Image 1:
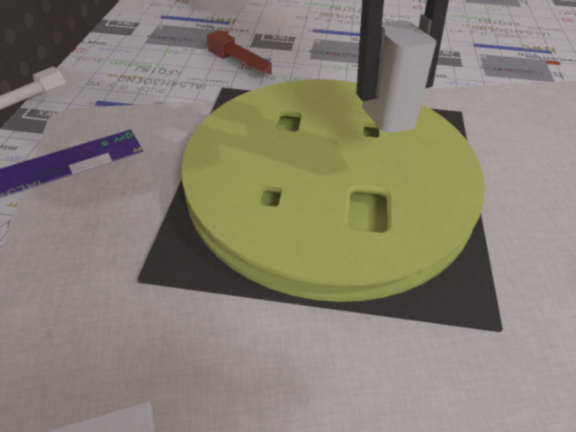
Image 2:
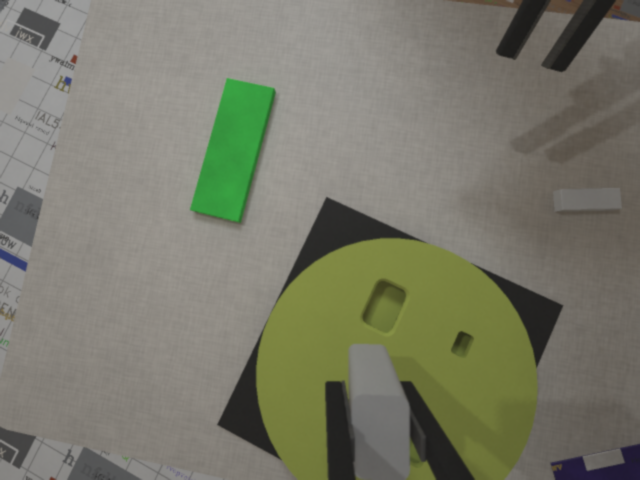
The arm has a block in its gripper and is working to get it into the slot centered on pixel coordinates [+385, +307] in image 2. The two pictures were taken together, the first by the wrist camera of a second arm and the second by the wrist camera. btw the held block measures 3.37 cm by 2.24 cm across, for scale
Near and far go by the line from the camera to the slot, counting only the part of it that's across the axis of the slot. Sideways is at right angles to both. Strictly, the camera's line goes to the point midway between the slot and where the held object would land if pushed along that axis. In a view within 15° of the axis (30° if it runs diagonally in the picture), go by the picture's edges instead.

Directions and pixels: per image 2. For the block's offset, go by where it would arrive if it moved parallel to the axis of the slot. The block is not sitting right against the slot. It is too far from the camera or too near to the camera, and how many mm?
Too far from the camera, by 16.6 mm.

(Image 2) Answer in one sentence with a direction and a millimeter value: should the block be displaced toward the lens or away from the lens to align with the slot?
It should be displaced 16.6 mm toward the lens.

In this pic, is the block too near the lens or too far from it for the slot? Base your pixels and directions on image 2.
Too far

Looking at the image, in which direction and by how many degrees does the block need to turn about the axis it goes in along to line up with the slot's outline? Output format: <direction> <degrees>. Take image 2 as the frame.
clockwise 26

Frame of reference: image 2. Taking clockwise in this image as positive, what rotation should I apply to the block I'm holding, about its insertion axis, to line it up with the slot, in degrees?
+26°

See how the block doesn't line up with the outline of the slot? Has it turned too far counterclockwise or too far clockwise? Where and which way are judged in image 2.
counterclockwise

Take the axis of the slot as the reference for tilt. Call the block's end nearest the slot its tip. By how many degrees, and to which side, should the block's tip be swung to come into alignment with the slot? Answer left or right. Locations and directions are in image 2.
4 degrees, left

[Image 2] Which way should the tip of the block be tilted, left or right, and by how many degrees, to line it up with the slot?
Left, 4 degrees

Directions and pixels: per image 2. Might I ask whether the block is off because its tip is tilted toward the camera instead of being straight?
Yes

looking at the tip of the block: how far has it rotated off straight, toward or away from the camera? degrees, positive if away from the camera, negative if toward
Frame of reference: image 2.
-3°

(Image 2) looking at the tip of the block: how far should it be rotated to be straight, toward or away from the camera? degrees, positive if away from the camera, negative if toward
+3°

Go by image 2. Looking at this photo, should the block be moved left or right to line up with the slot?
It should be moved right.
